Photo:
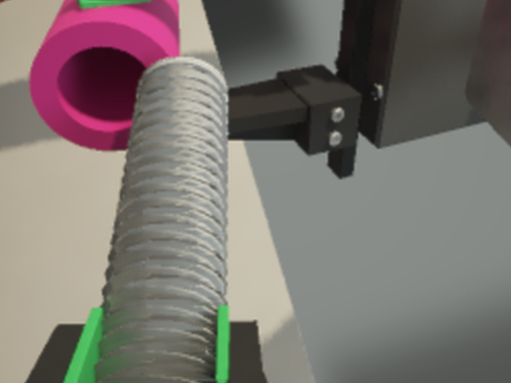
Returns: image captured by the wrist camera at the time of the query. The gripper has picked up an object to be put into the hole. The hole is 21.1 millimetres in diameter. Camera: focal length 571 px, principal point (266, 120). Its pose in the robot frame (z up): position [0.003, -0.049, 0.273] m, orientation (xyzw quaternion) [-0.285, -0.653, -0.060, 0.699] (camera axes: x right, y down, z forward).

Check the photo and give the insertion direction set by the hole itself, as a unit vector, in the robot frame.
[-1.00, -0.05, 0.02]
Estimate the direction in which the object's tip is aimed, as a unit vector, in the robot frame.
[-0.95, -0.26, 0.17]
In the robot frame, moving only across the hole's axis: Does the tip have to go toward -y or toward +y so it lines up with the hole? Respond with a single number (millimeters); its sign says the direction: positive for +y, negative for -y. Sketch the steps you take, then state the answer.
Move to the right ≈ -16.5 mm, along [-0.01, 0.47, 0.88]
Move away from the viewer ≈ 3.6 mm, along [-0.06, 0.88, -0.47]
y: -16.5 × 0.47 + 3.6 × 0.88 = -4.6 mm
Final answer: -4.6
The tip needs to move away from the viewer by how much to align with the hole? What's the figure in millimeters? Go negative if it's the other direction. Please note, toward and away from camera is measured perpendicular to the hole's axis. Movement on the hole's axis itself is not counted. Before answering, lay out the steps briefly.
Tip at (183, 89), hole at (106, 90)
Gap along the axis ≈ 2.4 mm
Pushed straight in, it lands at (183, 84)
Its miss has a component of 14.6 px toward the viewer
Scale that way ≈ 4.0 px/mm
Offset = 14.6 / 4.0 = 3.6 mm
Final answer: +3.6
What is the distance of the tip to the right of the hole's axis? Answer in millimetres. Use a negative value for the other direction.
+16.5
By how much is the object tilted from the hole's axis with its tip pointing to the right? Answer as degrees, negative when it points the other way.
+2
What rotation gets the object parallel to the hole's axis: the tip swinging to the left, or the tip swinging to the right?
Left
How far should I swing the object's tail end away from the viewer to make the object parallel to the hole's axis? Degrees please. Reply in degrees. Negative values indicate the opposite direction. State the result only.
-15
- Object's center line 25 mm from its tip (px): (175, 177)
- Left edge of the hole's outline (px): (56, 85)
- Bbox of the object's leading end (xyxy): [141, 57, 224, 118]
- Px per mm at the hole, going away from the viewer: 4.0
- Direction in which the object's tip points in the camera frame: [-0.05, -0.70, 0.71]
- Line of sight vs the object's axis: 42°
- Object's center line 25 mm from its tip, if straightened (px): (184, 152)
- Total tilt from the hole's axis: 15°
